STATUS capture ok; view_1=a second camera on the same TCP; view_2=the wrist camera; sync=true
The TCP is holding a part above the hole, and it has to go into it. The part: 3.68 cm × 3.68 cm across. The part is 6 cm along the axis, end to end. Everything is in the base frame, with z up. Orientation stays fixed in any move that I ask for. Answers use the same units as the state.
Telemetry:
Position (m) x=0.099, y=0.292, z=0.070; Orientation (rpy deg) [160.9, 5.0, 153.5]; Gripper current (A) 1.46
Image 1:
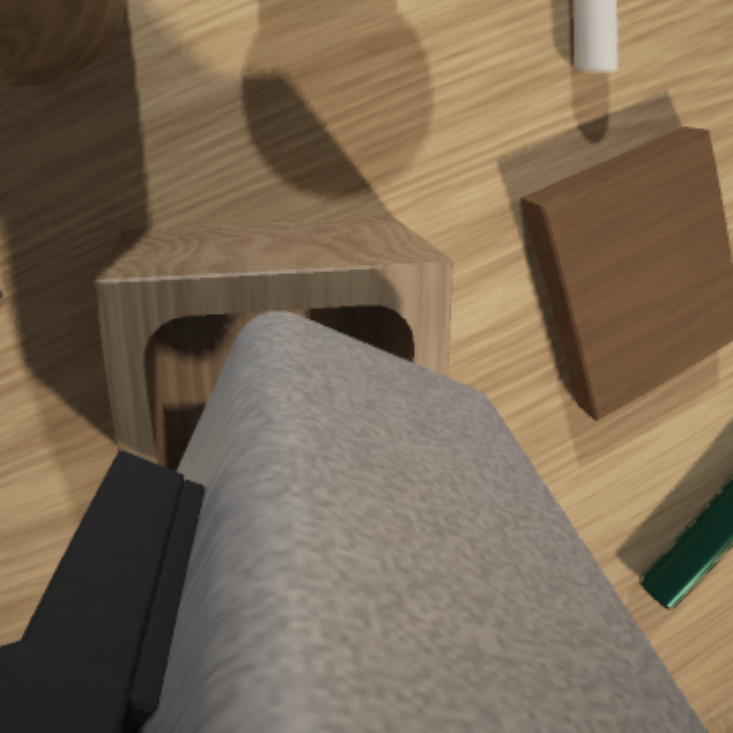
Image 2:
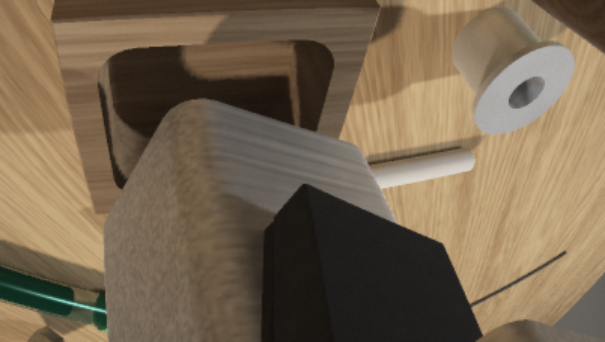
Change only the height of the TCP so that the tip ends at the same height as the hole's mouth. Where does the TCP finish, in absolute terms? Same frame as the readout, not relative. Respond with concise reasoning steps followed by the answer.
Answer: Now at x=0.099, y=0.292, z=0.070
Move by x=0.000, y=0.000, z=-0.012
x: 0.099 + 0.000 = 0.099
y: 0.292 + 0.000 = 0.292
z: 0.070 - 0.012 = 0.058
Answer: x=0.099, y=0.292, z=0.058
